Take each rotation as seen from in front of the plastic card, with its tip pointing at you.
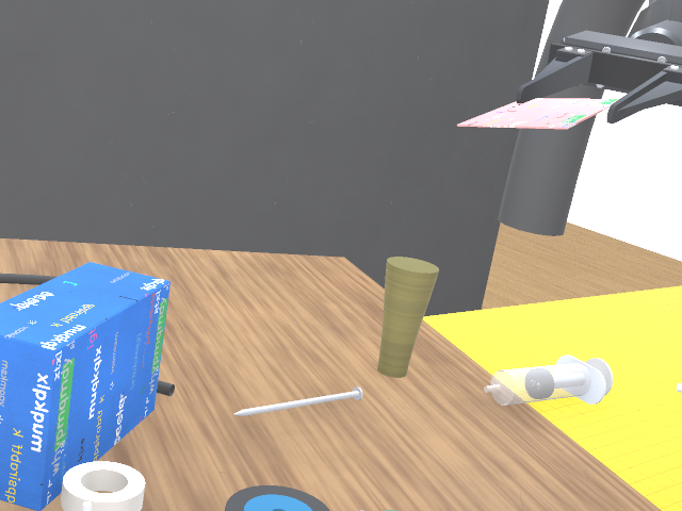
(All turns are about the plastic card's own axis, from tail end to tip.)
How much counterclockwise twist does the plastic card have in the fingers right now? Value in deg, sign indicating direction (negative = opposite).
11

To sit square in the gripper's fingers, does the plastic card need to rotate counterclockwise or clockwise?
Clockwise
